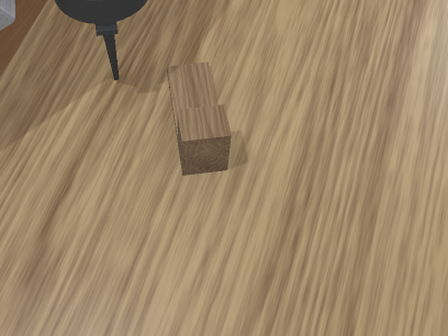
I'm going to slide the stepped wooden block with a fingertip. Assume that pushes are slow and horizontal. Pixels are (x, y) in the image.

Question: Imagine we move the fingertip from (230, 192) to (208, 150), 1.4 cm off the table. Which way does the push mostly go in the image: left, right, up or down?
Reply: up

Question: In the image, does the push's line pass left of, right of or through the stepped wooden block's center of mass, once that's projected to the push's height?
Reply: Through it

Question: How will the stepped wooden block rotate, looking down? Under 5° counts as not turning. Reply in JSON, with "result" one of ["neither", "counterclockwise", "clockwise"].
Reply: {"result": "neither"}
